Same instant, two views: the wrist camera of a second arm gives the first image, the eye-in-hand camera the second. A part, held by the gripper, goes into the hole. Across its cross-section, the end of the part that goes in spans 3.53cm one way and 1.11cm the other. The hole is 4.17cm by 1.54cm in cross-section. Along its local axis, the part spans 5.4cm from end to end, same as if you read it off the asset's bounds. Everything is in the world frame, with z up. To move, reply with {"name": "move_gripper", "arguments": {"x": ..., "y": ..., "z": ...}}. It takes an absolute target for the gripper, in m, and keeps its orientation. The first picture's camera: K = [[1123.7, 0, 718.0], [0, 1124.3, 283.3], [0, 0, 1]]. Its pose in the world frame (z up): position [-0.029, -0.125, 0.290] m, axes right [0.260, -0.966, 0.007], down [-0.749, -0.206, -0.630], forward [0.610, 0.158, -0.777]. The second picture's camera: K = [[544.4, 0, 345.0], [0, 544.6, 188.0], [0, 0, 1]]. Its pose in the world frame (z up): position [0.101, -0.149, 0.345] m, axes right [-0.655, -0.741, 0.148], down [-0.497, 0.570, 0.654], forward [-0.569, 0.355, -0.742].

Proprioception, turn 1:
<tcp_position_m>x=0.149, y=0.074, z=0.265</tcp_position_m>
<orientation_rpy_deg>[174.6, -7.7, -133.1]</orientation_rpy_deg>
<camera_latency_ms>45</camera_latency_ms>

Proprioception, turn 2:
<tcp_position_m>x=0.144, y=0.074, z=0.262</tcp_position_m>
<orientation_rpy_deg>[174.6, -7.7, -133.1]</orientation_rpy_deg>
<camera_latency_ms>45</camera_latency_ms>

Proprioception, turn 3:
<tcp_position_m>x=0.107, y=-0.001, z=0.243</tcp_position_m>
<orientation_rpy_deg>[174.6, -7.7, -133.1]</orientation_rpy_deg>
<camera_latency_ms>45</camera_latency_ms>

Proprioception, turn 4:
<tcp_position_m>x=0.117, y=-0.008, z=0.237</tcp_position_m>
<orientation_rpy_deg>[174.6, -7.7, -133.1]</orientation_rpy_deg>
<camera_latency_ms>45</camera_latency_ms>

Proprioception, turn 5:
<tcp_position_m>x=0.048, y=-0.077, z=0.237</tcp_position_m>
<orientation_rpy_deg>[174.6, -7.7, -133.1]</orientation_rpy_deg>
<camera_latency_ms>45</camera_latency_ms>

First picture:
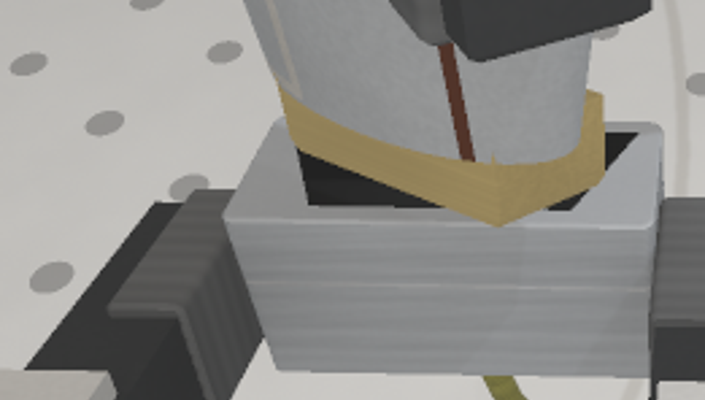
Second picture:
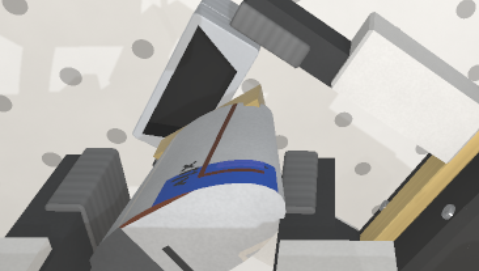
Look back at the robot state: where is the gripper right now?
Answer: x=0.048, y=-0.077, z=0.237

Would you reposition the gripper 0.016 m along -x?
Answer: {"name": "move_gripper", "arguments": {"x": 0.032, "y": -0.077, "z": 0.237}}

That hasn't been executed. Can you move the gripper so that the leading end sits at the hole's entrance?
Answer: {"name": "move_gripper", "arguments": {"x": 0.057, "y": -0.074, "z": 0.227}}

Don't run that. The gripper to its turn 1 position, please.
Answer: {"name": "move_gripper", "arguments": {"x": 0.149, "y": 0.074, "z": 0.265}}
